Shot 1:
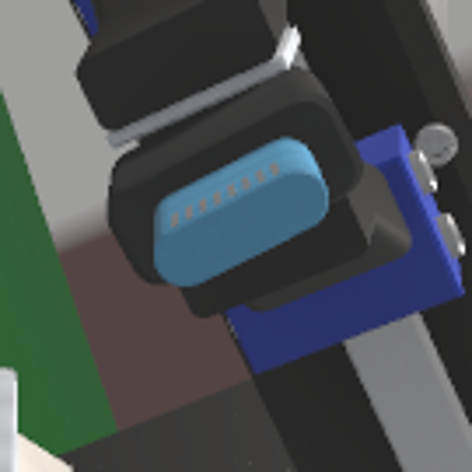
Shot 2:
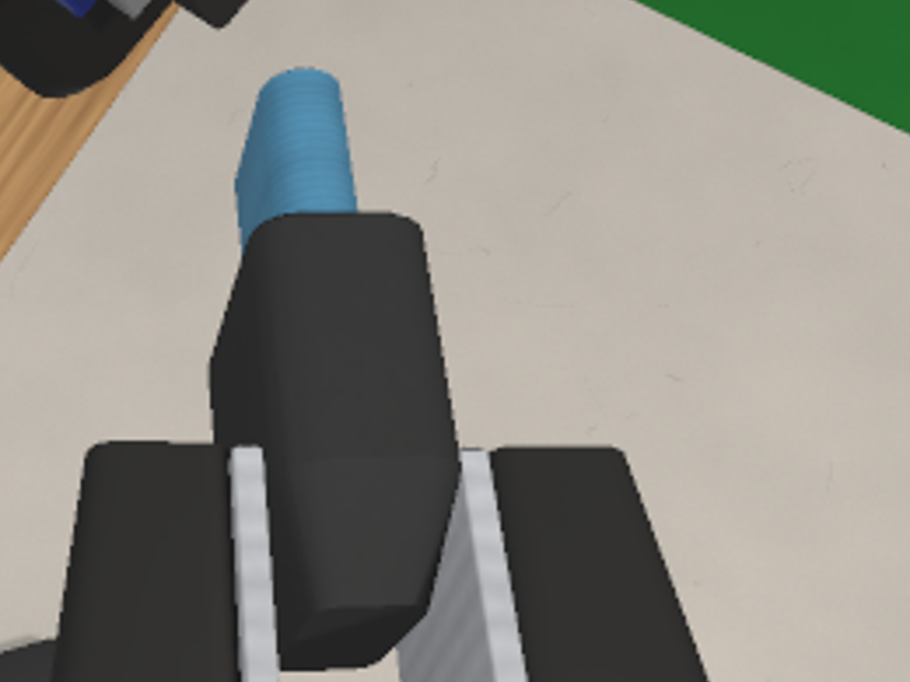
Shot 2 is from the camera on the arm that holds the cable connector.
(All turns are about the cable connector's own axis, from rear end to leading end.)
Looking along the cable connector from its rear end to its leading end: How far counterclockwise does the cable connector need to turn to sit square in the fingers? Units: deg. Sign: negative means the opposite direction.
3

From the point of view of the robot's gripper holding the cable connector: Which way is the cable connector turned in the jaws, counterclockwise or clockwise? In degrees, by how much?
3° clockwise
